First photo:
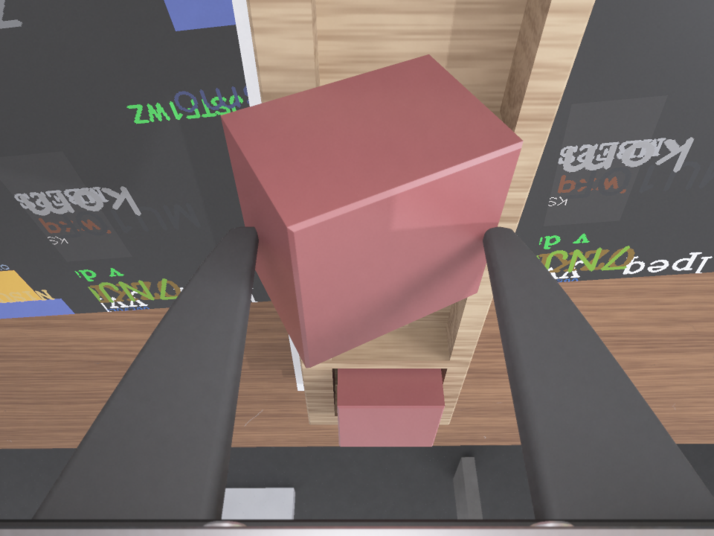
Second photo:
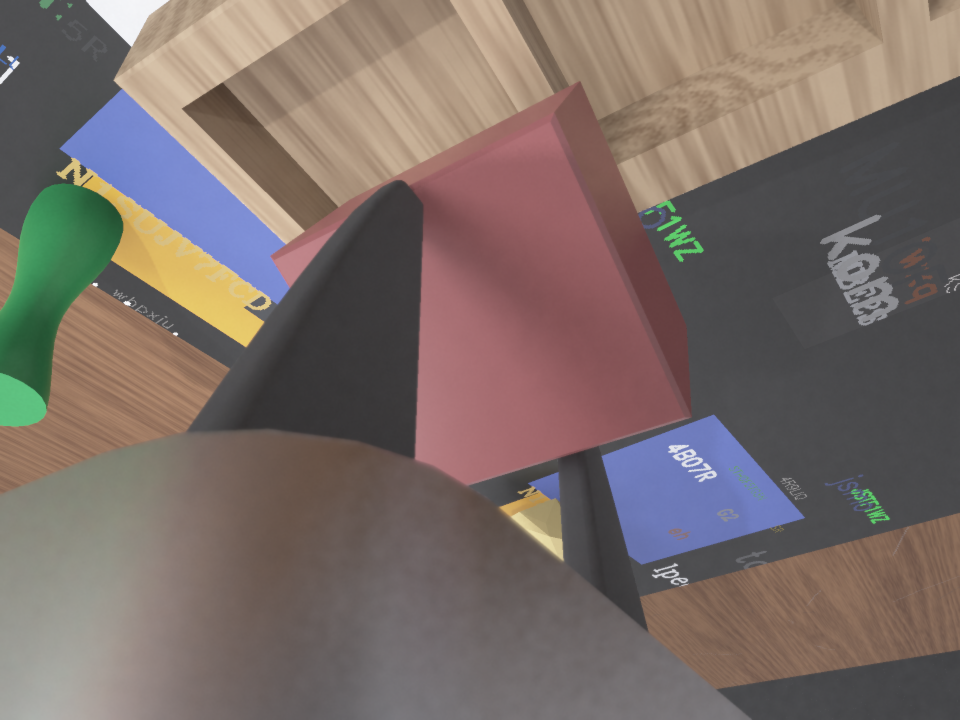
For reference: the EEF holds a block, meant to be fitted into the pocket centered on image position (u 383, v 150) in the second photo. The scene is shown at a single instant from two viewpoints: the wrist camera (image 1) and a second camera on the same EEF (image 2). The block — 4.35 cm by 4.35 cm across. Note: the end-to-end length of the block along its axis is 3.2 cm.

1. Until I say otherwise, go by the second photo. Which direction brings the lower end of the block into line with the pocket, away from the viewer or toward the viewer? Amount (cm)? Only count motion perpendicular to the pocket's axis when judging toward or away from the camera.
0.88 cm toward
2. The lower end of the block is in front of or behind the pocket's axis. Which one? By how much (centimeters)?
0.88 cm behind
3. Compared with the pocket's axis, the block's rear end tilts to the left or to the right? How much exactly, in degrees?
14 degrees left
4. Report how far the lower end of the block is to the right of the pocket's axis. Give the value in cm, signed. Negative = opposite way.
2.36
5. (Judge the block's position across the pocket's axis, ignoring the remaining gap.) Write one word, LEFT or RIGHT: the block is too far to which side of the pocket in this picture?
RIGHT
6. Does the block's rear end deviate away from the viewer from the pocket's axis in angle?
No
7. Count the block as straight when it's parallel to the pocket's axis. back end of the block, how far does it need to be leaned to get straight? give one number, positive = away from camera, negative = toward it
+23°
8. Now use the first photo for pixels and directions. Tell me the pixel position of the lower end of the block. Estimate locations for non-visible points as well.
(332, 168)
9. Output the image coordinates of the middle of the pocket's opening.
(424, 61)
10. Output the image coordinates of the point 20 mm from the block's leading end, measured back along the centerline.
(375, 228)
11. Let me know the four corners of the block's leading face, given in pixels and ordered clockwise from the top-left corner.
(223, 115), (423, 56), (407, 205), (255, 262)
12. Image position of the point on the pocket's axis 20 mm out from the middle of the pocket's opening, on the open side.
(432, 117)
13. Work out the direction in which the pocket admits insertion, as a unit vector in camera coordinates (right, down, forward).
[0.00, -0.79, 0.62]
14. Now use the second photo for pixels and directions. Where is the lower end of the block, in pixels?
(516, 260)
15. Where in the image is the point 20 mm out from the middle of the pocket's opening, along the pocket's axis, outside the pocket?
(374, 225)
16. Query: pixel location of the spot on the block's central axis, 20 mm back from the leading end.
(493, 304)
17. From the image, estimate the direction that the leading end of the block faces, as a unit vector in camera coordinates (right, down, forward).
[0.22, -0.45, 0.87]
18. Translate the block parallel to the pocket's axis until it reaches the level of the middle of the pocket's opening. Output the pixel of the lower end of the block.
(512, 194)
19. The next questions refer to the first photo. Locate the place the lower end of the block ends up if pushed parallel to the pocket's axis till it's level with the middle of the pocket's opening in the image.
(333, 118)
